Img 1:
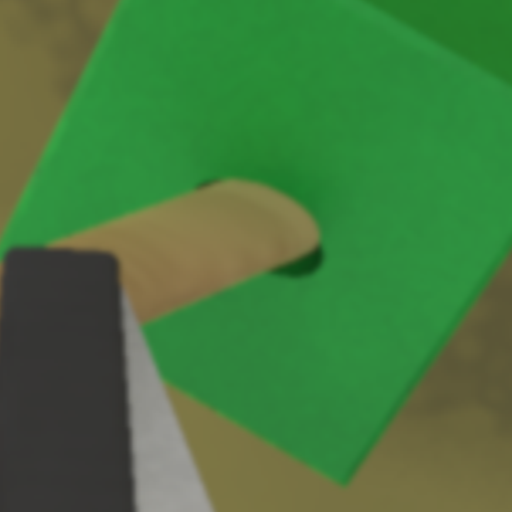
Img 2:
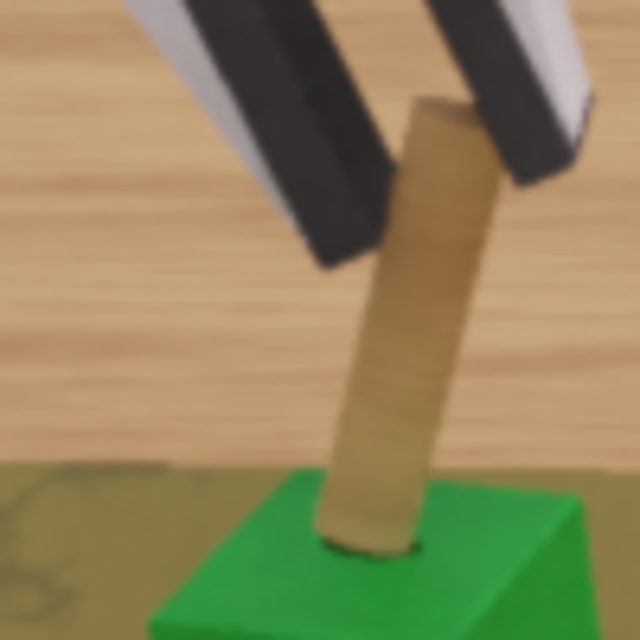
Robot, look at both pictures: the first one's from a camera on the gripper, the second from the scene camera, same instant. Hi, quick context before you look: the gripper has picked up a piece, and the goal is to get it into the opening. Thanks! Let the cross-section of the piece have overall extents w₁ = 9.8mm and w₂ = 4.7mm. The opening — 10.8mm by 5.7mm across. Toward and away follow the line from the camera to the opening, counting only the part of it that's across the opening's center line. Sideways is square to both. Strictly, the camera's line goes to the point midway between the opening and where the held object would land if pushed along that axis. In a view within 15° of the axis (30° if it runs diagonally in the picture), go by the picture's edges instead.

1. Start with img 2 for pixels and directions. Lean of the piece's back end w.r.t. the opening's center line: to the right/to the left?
right

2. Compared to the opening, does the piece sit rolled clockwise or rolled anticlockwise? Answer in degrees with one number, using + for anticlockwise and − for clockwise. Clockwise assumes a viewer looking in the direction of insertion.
+20

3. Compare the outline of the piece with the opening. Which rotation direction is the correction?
Clockwise

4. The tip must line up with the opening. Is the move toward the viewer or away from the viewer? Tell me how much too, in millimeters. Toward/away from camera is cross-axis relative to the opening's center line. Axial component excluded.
1.7 mm away

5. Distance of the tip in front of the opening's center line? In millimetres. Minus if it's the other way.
+1.7

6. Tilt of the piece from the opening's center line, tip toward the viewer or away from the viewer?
away

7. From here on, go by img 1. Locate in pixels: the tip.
(260, 217)

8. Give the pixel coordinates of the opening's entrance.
(256, 229)

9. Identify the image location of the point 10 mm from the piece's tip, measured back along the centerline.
(181, 249)

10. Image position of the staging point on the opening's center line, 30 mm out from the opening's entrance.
(142, 424)

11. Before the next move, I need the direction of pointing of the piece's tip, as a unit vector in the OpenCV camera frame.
[0.63, -0.31, 0.71]

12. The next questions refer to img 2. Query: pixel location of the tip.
(361, 537)

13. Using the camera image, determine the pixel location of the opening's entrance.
(371, 544)

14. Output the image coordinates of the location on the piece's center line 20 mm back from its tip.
(403, 366)

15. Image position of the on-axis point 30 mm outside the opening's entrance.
(326, 264)

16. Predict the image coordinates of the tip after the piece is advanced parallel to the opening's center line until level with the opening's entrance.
(364, 553)

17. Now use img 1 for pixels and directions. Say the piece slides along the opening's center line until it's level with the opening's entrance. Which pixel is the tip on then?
(266, 207)

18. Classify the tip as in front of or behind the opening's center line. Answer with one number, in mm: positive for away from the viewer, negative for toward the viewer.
-1.9

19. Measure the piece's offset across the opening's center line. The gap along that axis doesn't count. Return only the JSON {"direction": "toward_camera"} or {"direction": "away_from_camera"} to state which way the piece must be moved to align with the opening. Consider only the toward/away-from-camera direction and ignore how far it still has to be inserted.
{"direction": "away_from_camera"}
